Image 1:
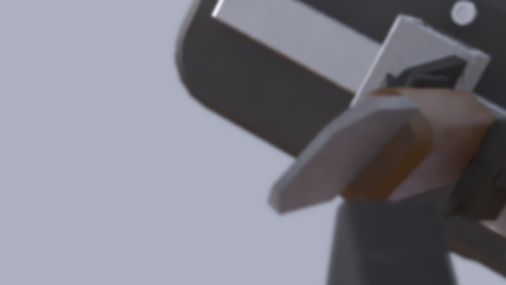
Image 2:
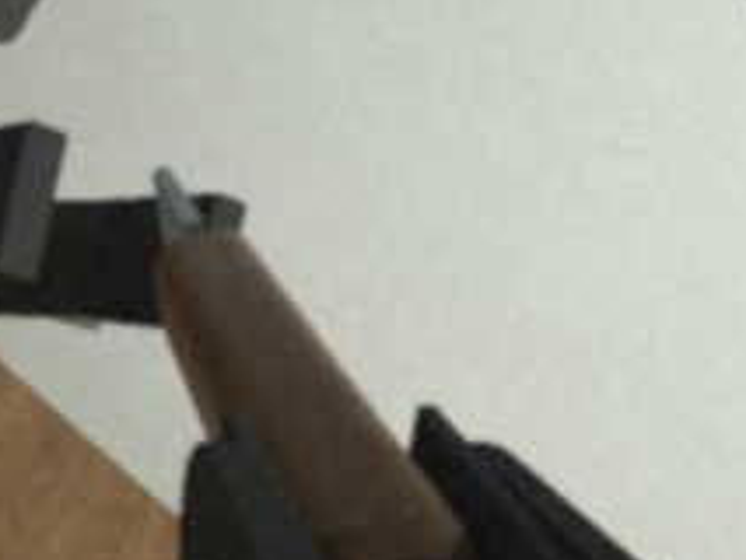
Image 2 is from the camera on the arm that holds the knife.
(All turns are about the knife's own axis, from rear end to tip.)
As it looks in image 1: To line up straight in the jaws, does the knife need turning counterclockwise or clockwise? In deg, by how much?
Counterclockwise, 14°
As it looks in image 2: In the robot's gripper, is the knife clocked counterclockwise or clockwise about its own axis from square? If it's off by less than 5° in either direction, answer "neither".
Counterclockwise
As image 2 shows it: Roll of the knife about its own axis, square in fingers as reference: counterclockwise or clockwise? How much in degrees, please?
Counterclockwise, 14°
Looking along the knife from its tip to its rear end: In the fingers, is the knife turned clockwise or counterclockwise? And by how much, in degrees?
Clockwise, 14°
